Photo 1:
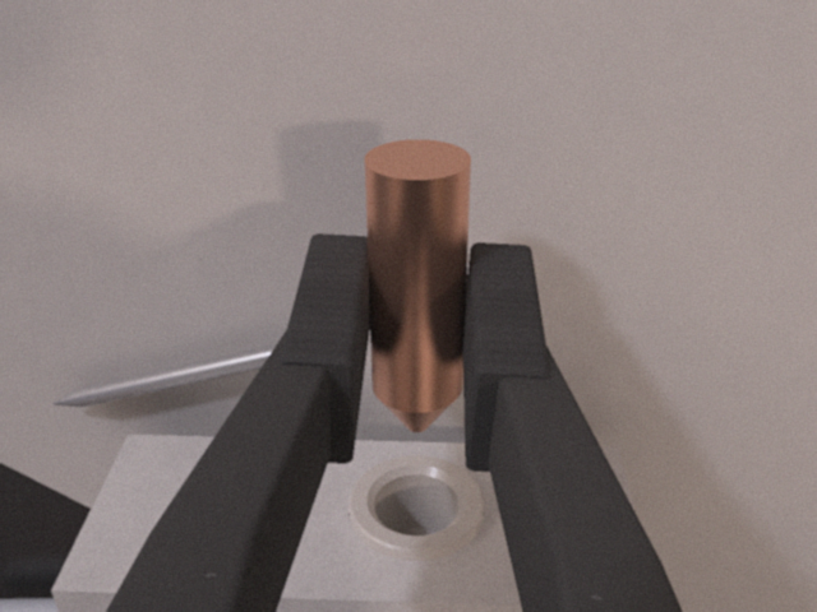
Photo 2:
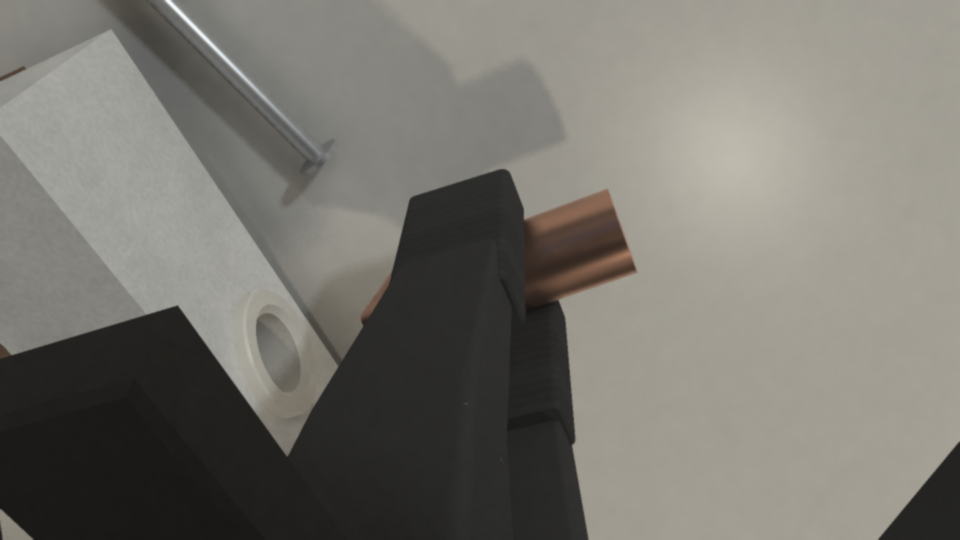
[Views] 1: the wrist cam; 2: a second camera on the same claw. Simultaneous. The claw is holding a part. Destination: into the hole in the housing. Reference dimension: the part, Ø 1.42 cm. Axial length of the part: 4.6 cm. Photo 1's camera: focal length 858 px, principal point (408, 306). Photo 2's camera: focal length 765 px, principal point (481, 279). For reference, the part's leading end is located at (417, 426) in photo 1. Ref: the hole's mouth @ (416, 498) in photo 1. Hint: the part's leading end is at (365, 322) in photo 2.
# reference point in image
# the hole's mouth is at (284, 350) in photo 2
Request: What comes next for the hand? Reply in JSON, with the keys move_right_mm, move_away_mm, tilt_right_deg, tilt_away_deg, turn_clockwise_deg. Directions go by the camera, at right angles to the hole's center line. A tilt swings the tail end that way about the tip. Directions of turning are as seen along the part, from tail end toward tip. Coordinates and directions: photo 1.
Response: {"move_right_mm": 0.0, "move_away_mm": 0.0, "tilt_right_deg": 0, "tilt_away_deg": 0, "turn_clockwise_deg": 0}
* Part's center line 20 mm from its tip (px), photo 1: (417, 322)
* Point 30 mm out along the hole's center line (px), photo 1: (417, 354)
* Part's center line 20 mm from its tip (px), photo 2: (472, 283)
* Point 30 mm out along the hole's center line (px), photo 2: (440, 295)
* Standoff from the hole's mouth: 16 mm
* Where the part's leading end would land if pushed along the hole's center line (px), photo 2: (284, 350)
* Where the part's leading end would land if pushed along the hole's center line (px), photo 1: (416, 498)
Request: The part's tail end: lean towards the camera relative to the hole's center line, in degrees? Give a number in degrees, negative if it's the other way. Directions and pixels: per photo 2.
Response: 0.4
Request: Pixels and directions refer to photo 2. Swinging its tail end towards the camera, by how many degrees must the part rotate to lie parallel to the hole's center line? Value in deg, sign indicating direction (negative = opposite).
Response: -0.4
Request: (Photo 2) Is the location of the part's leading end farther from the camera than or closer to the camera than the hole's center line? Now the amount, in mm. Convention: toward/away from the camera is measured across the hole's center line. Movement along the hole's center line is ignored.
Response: 0 mm
